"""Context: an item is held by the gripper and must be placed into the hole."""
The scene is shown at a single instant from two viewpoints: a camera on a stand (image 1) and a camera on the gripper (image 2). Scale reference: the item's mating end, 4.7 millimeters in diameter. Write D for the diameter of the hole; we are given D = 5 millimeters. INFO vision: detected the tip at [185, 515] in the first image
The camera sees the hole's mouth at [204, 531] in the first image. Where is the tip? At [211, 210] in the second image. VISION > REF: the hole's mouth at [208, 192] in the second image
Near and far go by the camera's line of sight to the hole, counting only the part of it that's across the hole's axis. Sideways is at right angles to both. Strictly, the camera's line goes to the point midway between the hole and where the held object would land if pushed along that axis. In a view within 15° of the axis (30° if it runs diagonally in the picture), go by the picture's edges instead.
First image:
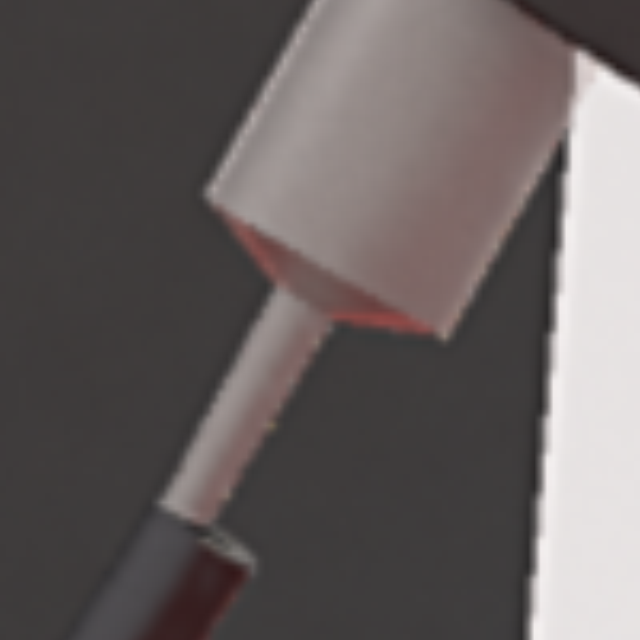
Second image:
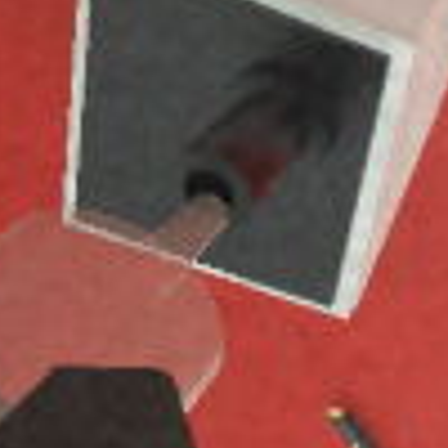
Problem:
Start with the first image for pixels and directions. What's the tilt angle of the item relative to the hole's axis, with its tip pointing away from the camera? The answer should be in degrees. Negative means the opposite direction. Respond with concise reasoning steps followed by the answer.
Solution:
If it were straight, the item would be seen about 82° from end-on
It's seen about 85° from end-on
Its rear end leans 85 - 82 = 3° farther from the camera, so its tip points closer to the camera
Answer: -3
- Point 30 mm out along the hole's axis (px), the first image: [426, 182]
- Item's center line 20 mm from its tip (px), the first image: [321, 275]
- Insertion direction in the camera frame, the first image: [-0.54, 0.82, 0.18]
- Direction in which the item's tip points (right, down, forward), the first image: [-0.50, 0.86, 0.14]
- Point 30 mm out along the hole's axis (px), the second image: [66, 337]
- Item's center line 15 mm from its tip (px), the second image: [142, 280]
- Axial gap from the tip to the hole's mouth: 0.3 mm
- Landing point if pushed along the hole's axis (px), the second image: [212, 209]
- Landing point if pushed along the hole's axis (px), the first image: [183, 518]
